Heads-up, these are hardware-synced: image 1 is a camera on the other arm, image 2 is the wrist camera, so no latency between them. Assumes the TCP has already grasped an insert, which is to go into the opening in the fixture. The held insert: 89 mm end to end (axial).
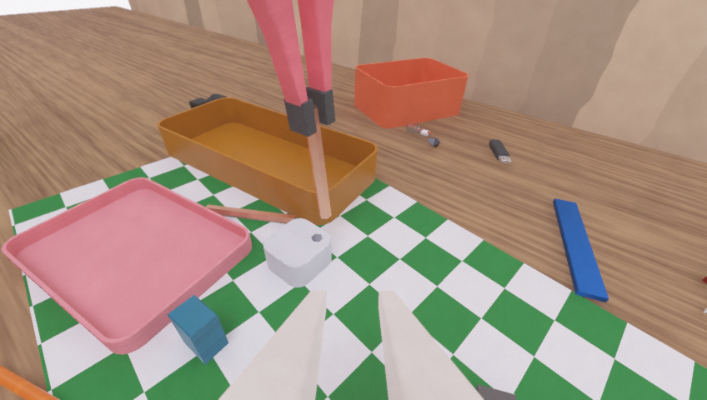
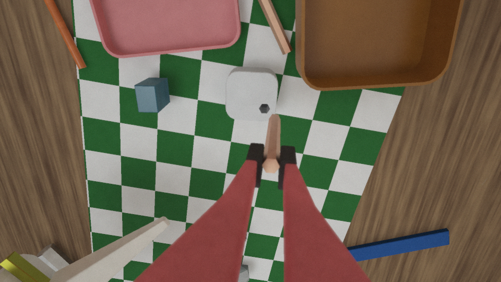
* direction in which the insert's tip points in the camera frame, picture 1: [0.05, 0.76, 0.64]

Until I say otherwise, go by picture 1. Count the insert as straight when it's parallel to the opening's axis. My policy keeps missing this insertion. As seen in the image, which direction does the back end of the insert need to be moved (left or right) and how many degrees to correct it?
Right, 5 degrees

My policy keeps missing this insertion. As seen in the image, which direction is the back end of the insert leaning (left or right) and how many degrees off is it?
Left, 5 degrees
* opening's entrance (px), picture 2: (264, 108)
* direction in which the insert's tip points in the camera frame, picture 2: [0.11, -0.35, 0.93]
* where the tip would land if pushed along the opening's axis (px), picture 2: (273, 111)
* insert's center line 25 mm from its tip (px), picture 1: (321, 190)

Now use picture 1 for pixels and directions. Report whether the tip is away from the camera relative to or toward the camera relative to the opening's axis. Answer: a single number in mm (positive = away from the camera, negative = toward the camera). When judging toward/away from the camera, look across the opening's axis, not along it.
4

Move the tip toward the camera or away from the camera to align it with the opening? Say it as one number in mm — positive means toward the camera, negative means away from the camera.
4
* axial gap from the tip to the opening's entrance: 20 mm

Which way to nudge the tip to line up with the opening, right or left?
left

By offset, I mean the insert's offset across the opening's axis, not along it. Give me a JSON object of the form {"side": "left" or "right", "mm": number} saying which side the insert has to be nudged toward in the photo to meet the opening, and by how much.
{"side": "left", "mm": 7}

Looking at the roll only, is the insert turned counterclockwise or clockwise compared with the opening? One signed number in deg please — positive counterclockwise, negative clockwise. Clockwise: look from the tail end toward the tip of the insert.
0
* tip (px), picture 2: (274, 118)
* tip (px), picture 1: (325, 215)
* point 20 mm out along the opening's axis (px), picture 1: (316, 219)
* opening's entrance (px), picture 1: (317, 237)
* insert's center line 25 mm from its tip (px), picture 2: (274, 128)
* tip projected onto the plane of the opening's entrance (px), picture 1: (326, 233)
